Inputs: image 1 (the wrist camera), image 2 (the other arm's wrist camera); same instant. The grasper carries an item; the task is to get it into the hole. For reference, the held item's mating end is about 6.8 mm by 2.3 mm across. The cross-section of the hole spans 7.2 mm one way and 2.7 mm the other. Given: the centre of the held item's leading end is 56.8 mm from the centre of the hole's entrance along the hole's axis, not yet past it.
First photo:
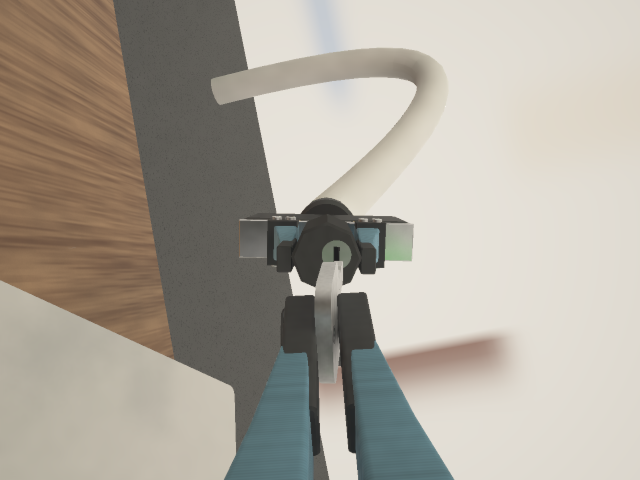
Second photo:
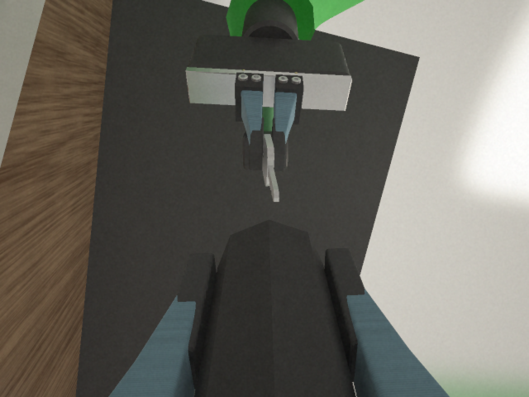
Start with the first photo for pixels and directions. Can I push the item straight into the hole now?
No. Swing the item's rear end 5° right and 9° toward the top of the picture, pivoting on its leading end. Roll it 4° clockwise, as seen from its rear end. Shift the item 6 mm toward the bottom of the picture. Then slide it straight in.
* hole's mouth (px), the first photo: [336, 254]
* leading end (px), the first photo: [339, 265]
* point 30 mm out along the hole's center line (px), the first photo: [338, 267]
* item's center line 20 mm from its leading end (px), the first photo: [334, 291]
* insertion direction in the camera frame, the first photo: [-0.01, -0.12, 0.99]
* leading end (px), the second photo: [276, 199]
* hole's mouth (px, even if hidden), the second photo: [284, 266]
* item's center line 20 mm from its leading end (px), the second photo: [271, 176]
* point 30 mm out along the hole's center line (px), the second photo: [280, 217]
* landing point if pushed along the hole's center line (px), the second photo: [283, 281]
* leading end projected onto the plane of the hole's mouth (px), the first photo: [335, 242]

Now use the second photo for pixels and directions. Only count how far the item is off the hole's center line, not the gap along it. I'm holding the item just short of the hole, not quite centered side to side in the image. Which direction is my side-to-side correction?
Rightward.

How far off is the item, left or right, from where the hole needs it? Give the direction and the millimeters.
1 mm left
